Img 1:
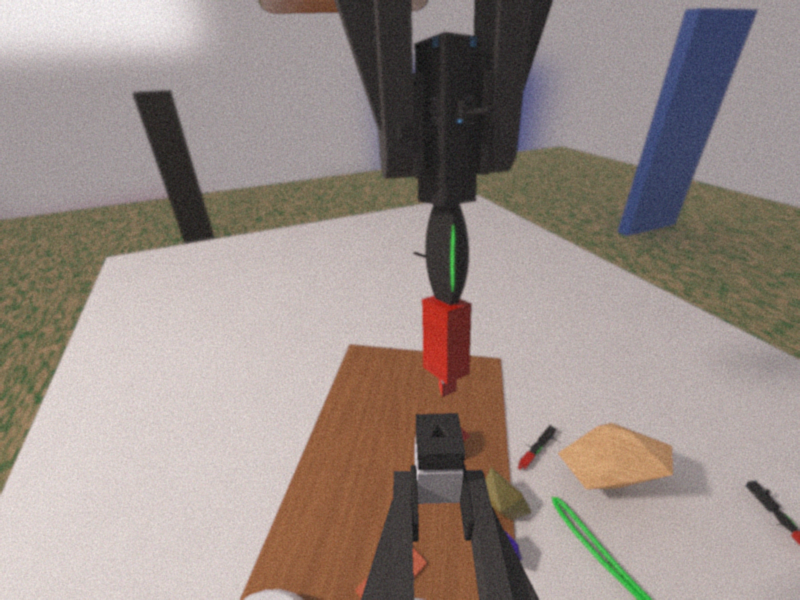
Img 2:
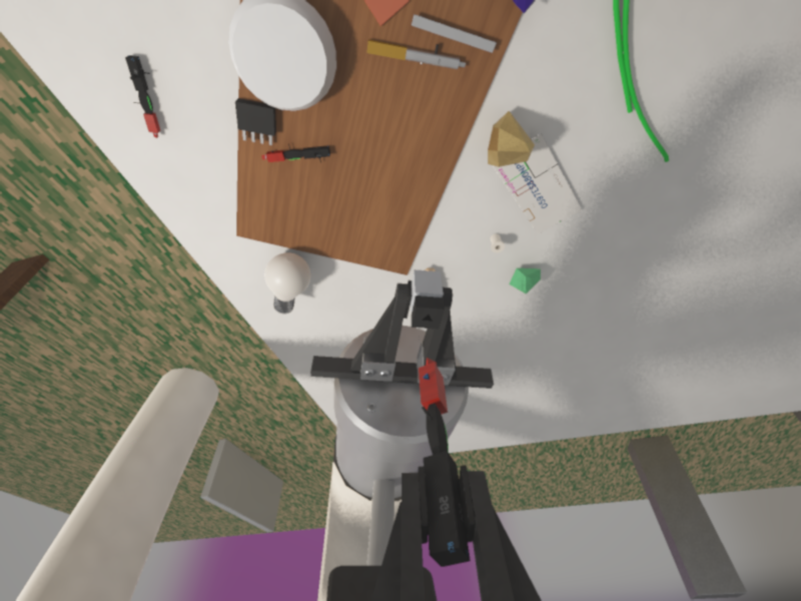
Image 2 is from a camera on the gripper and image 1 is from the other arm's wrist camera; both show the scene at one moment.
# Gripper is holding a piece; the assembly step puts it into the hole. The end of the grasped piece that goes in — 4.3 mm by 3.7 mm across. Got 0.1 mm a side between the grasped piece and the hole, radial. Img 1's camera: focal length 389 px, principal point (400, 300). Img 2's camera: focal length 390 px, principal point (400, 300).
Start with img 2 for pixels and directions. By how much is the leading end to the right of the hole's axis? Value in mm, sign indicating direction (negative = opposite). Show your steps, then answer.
Leading end at (429, 361), hole at (427, 318)
Gap along the axis ≈ 18.7 mm
Pushed straight in, it lands at (427, 324)
Its miss has a component of 0.8 px left
Scale that way ≈ 2.44 px/mm
Offset = 0.8 / 2.44 = 0.3 mm
=> -0.3

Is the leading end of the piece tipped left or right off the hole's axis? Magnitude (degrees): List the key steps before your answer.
Leading end at (429, 361)
50 mm back along its center line: (442, 488)
If it were straight, that would be at (439, 503)
The difference has a component of 4.2 px right
At about 3.53 px/mm, that's 4.2 / 3.53 = 1.2 mm
Its back end leans asin(1.2 / 50) = 1° that way, so its leading end points left
=> Left, 1°

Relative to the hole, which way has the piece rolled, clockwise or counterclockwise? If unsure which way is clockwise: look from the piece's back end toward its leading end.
Counterclockwise

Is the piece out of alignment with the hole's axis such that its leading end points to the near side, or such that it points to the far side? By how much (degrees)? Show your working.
If it were straight, the piece would be seen about 55° from end-on
It's seen about 44° from end-on
Its back end leans 55 - 44 = 11° to the near side, so its leading end points to the far side
=> Far side, 11°

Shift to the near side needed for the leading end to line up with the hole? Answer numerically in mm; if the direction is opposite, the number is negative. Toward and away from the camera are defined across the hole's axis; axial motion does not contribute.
3.6

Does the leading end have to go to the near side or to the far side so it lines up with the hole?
Near side
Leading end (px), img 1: (445, 392)
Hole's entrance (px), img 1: (439, 432)
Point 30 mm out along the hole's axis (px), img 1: (444, 343)
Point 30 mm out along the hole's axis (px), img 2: (432, 382)
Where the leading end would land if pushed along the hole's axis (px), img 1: (442, 444)

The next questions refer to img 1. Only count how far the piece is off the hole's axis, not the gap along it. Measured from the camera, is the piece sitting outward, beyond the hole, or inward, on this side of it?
Inward

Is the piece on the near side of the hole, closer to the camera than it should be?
Yes

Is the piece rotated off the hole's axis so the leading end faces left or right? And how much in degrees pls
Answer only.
Right, 3°

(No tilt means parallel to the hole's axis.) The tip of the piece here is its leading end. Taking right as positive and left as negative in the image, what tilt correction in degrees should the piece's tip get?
-3°
